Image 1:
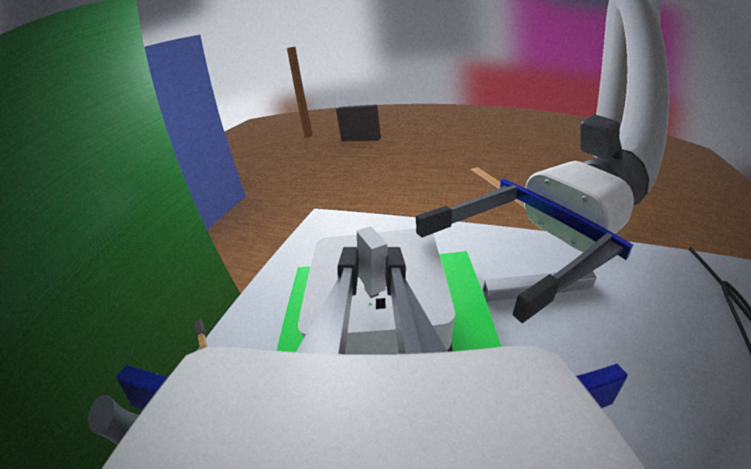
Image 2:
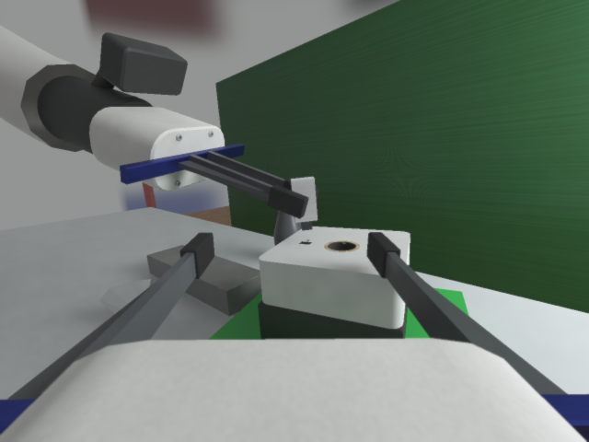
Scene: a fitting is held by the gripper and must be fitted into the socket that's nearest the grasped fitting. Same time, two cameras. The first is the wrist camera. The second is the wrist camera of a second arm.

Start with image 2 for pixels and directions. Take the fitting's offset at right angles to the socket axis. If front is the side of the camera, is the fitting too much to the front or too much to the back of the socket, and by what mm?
Too much to the back, 3.5 mm.
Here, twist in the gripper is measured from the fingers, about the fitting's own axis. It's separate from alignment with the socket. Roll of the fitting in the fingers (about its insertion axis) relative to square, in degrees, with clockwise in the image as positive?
-27.4°
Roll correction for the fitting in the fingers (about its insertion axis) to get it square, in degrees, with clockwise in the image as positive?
27.4°
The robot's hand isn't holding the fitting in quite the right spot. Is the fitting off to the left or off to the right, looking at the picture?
It's off to the right.
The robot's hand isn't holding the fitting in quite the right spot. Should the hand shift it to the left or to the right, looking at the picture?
It should shift it to the left.
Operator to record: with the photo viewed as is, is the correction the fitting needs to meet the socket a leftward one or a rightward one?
Leftward
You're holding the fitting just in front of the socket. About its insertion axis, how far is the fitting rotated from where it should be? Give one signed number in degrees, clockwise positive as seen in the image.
-27.4°
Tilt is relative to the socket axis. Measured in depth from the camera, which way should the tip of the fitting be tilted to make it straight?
Toward the camera
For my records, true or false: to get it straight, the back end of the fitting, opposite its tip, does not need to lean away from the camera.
False
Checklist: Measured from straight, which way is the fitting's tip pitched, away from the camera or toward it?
The tip is pitched 6.6° away from the camera.
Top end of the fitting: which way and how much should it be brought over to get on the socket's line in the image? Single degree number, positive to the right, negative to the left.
2.4°
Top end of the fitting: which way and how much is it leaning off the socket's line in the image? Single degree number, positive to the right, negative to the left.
-2.4°
